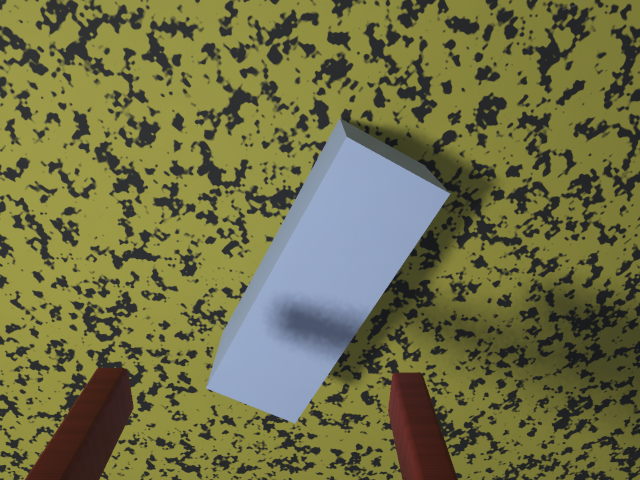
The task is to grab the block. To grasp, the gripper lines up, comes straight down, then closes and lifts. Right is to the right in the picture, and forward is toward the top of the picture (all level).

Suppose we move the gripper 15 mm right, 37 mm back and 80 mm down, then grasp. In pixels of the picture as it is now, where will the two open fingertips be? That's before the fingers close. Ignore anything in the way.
[243, 329] and [389, 331]

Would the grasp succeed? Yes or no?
No

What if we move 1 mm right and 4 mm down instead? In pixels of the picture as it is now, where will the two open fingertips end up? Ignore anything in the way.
[143, 376] and [392, 380]

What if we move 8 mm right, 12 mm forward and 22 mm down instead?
[182, 301] and [408, 306]
